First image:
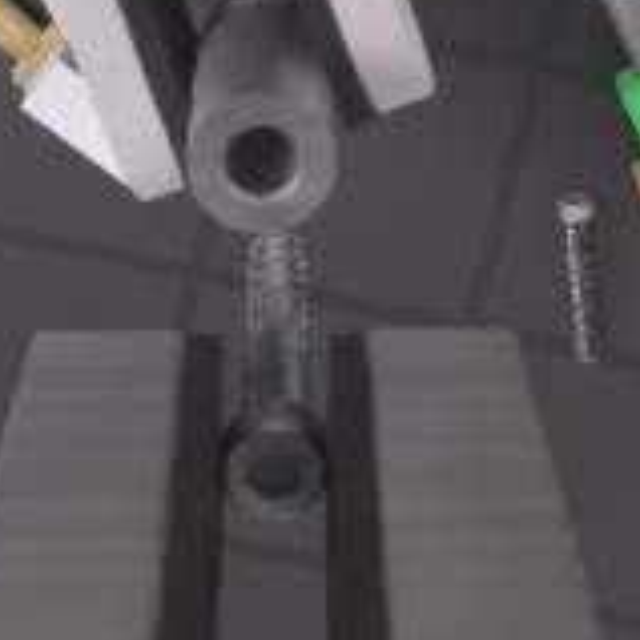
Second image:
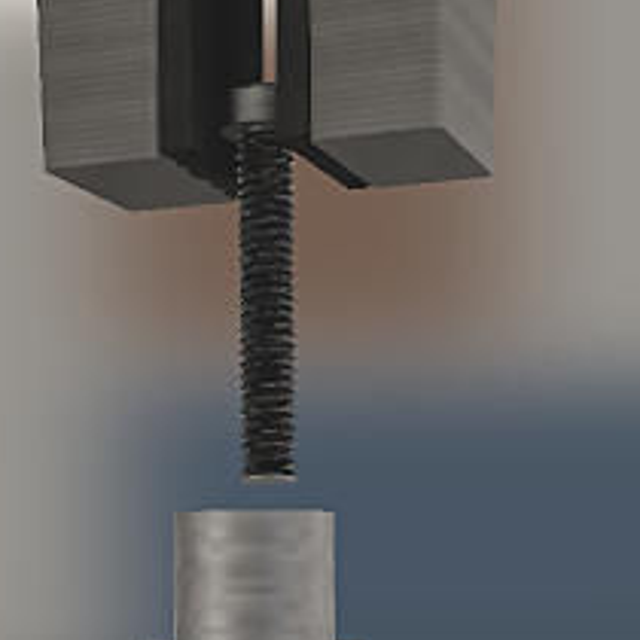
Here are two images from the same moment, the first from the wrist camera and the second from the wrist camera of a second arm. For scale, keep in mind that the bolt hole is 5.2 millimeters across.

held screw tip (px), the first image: [277, 256]
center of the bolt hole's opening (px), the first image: [261, 163]
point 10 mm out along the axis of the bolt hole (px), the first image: [259, 229]
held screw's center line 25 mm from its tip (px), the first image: [274, 460]
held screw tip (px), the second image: [268, 482]
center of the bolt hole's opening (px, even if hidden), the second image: [253, 513]
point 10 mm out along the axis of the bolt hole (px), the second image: [252, 358]
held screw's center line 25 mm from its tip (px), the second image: [265, 114]
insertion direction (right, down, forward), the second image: [0.01, 1.00, -0.04]
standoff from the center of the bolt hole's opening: 2 mm
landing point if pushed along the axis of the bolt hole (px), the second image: [269, 517]
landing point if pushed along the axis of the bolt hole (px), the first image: [277, 240]
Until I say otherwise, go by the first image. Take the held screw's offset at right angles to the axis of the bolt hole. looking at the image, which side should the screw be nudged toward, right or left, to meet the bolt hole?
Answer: left
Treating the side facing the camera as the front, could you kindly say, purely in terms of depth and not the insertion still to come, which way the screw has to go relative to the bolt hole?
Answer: Toward the front
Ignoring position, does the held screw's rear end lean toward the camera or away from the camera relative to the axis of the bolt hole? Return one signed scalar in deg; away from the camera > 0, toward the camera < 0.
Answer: 0.0
